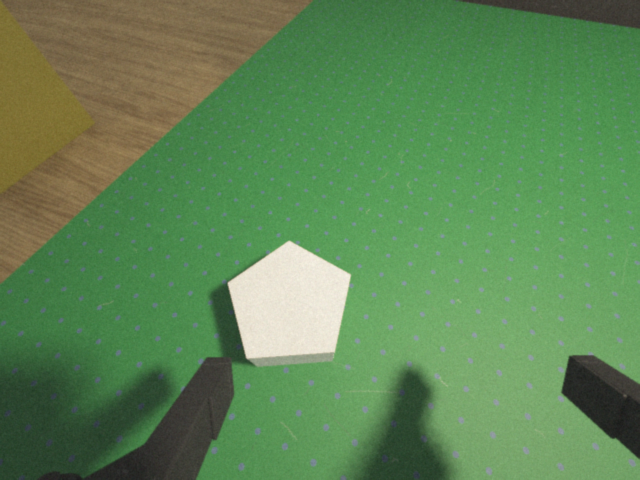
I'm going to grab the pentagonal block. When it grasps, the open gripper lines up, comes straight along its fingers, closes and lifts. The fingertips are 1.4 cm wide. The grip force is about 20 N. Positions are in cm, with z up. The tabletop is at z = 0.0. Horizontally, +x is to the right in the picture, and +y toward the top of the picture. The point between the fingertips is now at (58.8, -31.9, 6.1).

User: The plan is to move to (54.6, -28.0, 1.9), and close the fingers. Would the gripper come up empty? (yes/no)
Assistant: no
